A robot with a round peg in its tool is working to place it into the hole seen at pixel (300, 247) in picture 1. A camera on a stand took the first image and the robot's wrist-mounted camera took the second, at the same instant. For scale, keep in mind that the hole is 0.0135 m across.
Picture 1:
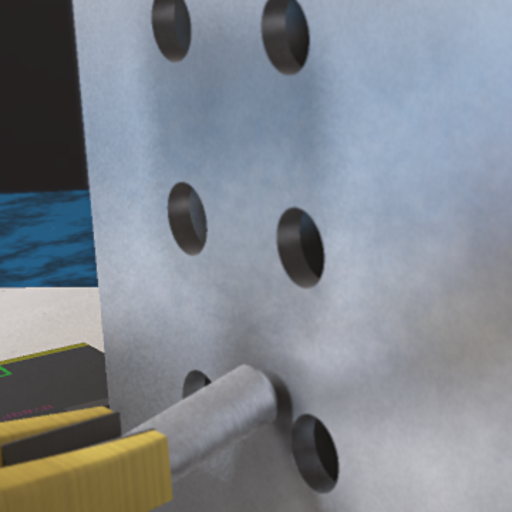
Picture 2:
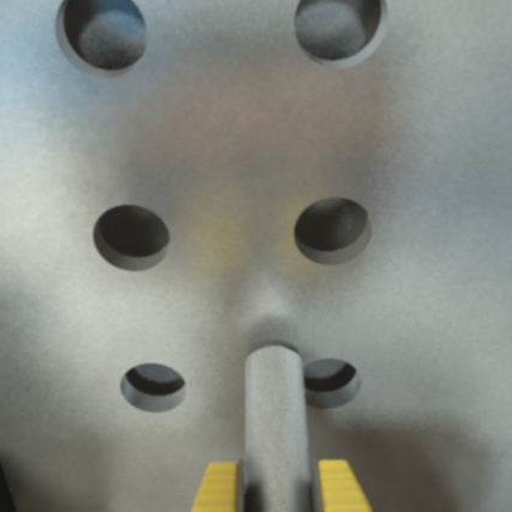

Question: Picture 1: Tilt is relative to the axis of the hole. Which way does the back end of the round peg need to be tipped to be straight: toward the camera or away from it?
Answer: The back end needs to be tipped toward the camera.
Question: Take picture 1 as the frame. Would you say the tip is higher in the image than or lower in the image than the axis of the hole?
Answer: lower
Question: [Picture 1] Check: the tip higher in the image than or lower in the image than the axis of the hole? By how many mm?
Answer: lower, 21 mm
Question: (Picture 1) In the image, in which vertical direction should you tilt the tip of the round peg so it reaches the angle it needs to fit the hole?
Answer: Down
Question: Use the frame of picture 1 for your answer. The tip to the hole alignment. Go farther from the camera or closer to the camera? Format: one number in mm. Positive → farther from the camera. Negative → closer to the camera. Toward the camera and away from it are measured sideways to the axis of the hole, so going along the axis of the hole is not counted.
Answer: -18
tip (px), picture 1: [262, 389]
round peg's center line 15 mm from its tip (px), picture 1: [190, 433]
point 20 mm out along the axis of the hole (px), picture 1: [195, 272]
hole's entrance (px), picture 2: [332, 232]
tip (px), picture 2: [273, 358]
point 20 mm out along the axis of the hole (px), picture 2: [351, 300]
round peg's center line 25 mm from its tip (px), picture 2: [278, 490]
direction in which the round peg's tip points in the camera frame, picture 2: [0.02, -0.69, 0.72]
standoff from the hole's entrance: 2 mm
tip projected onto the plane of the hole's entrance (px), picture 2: [273, 350]
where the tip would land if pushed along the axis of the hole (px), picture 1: [274, 386]
